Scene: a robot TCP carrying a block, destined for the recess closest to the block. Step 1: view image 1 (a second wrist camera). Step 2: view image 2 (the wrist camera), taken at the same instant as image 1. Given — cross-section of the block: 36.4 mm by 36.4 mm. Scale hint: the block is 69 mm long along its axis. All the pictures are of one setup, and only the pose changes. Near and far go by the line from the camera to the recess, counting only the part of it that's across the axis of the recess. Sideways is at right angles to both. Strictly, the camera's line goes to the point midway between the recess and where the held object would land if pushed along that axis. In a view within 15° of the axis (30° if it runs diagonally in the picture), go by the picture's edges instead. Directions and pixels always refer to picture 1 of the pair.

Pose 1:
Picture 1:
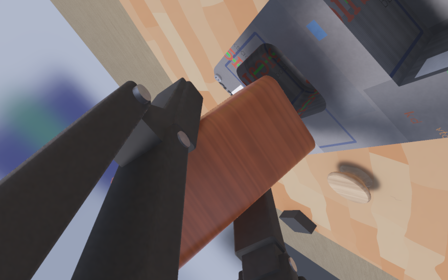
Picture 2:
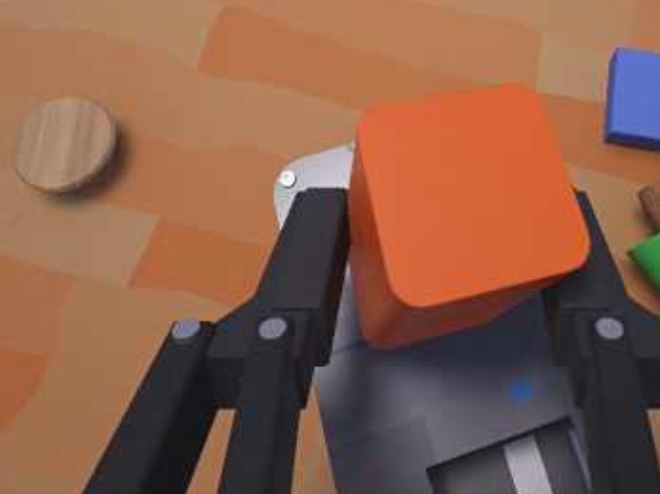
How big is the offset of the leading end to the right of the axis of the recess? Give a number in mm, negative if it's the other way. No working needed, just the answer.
8
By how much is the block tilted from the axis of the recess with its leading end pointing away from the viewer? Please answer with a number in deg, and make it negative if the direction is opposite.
2
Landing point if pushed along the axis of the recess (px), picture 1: (290, 97)
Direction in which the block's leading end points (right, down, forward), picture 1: [0.76, -0.55, 0.34]

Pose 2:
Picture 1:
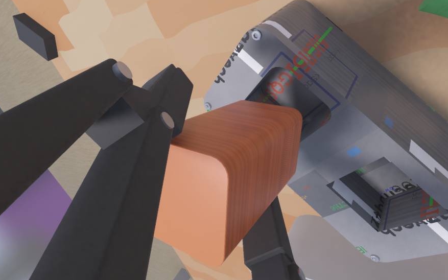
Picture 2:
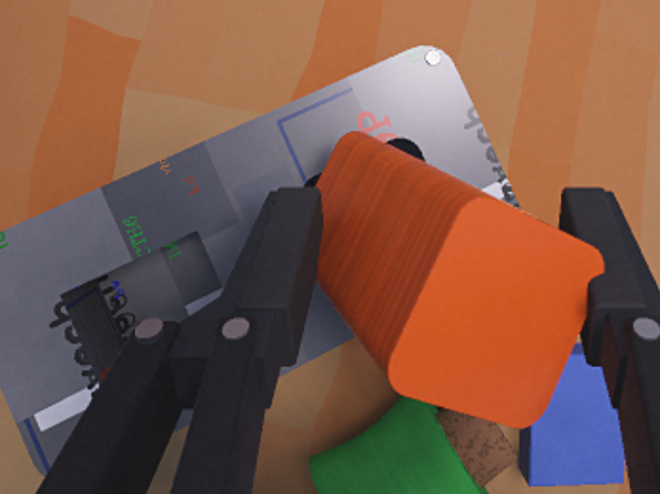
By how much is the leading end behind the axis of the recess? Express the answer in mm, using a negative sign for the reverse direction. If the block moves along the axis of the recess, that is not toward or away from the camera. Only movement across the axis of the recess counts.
5
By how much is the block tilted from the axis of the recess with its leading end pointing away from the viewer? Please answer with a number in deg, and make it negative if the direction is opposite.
18
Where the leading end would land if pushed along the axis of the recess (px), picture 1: (279, 117)
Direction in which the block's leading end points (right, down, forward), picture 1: [0.53, -0.24, 0.81]

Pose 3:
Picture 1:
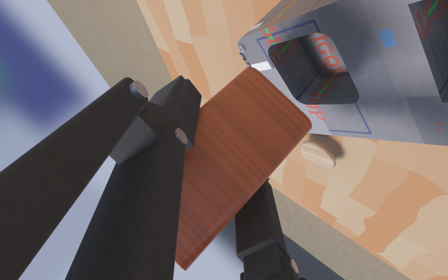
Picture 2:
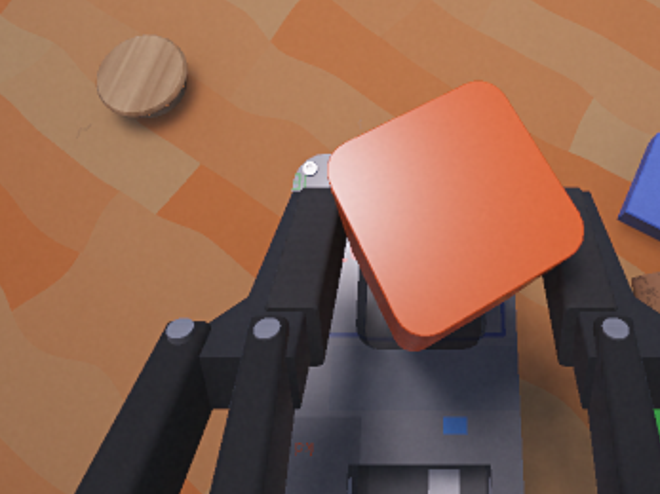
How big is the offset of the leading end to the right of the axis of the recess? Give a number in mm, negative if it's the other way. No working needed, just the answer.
-4
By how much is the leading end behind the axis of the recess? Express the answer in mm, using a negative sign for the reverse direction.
-1
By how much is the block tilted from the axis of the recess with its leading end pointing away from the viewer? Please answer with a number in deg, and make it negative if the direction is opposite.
2
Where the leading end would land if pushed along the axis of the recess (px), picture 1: (304, 67)
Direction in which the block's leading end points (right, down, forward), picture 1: [0.69, -0.64, 0.35]

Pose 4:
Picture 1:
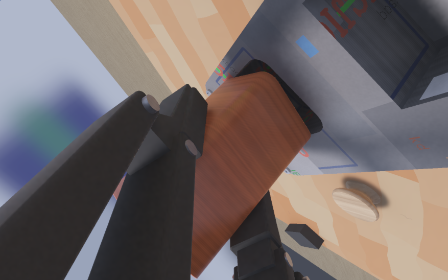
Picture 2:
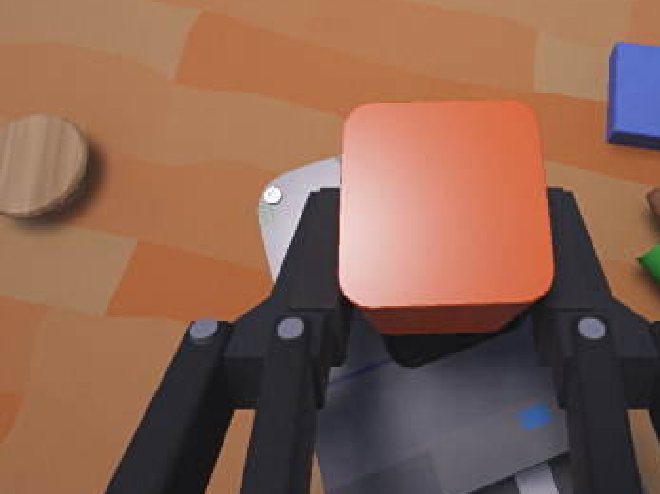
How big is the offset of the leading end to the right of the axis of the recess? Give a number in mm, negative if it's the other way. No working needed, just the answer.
-1
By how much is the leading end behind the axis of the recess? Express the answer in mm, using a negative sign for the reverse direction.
3
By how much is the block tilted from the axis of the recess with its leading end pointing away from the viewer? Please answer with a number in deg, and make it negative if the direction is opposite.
0
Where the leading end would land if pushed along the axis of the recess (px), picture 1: (266, 106)
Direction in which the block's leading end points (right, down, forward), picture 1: [0.66, -0.67, 0.33]

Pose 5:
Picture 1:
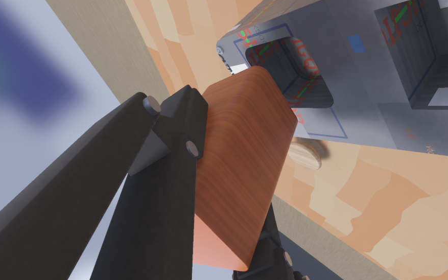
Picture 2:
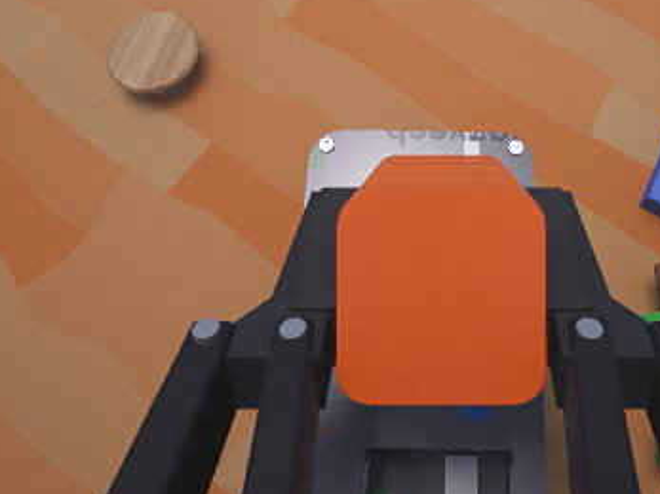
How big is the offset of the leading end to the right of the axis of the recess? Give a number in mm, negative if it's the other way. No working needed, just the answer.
-3
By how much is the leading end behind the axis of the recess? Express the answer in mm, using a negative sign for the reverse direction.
7
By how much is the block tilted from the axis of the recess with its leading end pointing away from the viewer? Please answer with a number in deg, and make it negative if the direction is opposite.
21
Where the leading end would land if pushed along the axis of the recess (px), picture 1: (275, 78)
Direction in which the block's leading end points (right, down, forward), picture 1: [0.41, -0.65, 0.64]
